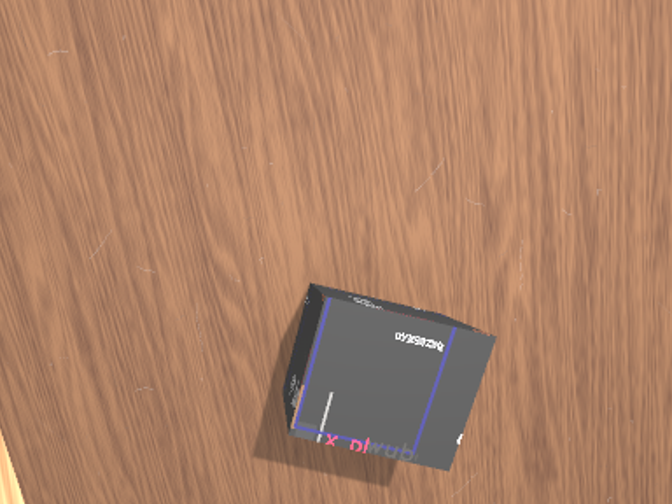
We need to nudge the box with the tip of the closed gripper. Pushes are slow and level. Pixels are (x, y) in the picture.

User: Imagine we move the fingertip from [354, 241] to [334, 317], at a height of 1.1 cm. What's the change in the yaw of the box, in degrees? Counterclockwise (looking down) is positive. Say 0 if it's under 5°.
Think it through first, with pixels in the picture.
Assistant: In the picture, it goes mostly down.
The center of mass is at [372, 367]. Projected to the push's height, it's at [363, 357].
The push's line passes left of the center of mass.
Pushing down, left of the center of mass, turns it counterclockwise.
Answer: 13
